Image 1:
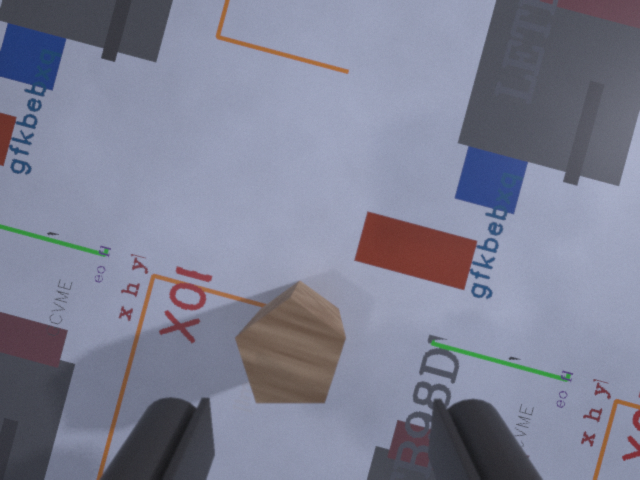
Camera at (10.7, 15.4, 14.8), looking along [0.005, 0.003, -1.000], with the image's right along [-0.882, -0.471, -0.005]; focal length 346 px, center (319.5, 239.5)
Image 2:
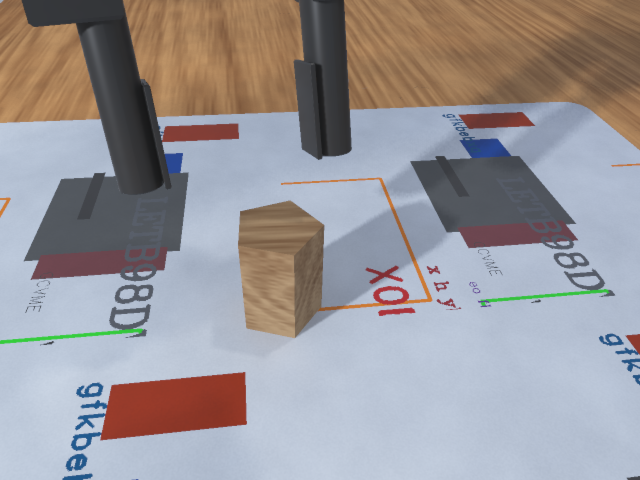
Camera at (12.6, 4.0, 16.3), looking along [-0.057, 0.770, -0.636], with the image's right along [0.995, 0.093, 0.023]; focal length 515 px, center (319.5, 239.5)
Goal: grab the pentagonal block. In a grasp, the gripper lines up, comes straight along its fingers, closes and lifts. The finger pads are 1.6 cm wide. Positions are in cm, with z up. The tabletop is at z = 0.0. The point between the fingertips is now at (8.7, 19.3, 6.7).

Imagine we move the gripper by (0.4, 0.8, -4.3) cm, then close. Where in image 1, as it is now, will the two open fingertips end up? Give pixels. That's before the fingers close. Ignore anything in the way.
(231, 377) and (373, 377)

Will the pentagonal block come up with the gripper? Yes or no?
Yes
